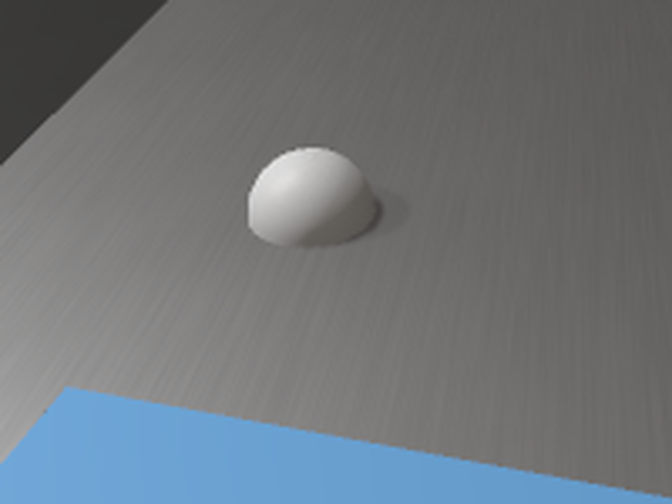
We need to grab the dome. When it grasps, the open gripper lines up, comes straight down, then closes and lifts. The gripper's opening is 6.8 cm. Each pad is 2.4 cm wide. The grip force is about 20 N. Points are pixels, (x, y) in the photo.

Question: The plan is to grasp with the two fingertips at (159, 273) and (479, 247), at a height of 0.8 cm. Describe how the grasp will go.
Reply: The fingers miss it, and close on air.
